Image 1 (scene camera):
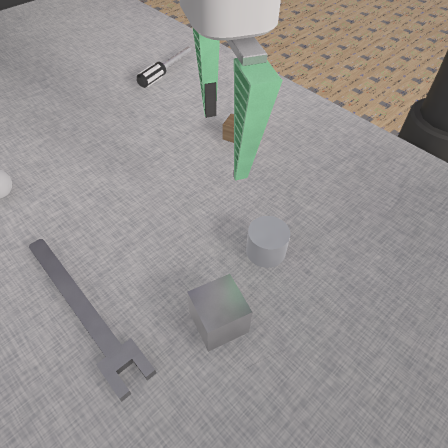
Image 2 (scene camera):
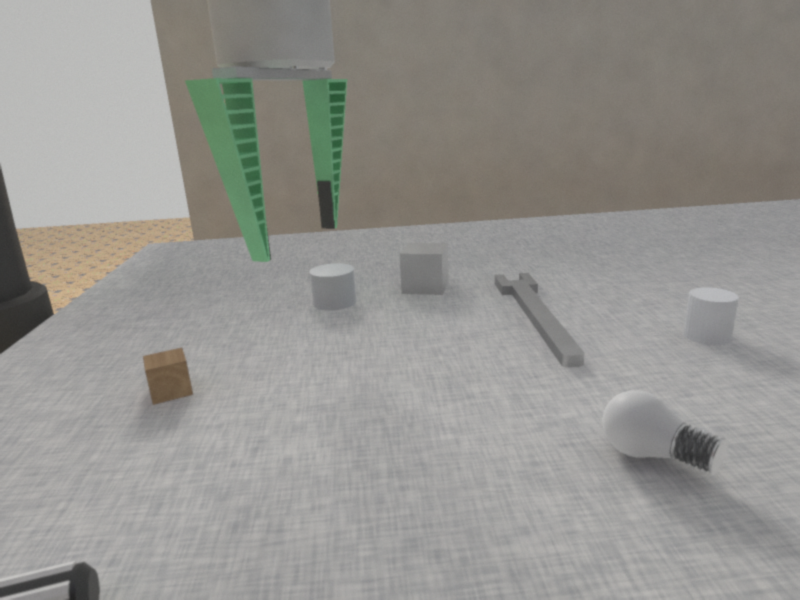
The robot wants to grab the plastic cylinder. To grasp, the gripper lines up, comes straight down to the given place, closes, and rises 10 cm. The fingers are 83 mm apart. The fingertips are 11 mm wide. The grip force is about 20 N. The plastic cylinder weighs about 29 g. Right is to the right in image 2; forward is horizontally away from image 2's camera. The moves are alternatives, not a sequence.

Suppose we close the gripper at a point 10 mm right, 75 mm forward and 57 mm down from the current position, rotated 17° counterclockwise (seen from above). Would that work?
Yes

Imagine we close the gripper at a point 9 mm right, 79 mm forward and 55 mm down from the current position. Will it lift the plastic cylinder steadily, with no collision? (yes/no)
yes

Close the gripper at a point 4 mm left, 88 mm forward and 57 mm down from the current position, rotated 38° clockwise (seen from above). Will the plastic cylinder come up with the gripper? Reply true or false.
false

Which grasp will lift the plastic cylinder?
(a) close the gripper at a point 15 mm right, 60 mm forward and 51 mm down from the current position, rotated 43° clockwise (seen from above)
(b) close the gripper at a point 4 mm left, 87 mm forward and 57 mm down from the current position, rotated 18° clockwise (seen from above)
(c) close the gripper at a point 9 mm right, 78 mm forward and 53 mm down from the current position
(c)

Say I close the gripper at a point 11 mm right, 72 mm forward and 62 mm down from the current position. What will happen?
It's held firmly, and lifts cleanly.

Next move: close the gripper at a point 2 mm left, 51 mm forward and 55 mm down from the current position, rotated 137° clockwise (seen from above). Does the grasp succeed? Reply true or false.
false

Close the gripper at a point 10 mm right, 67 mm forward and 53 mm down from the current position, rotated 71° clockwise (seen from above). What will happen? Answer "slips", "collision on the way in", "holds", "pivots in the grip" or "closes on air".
holds

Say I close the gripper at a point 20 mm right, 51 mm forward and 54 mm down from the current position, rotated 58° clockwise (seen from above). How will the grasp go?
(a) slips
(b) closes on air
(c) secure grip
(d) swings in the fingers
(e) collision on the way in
b

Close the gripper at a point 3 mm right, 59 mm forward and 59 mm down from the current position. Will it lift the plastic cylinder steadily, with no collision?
Yes.
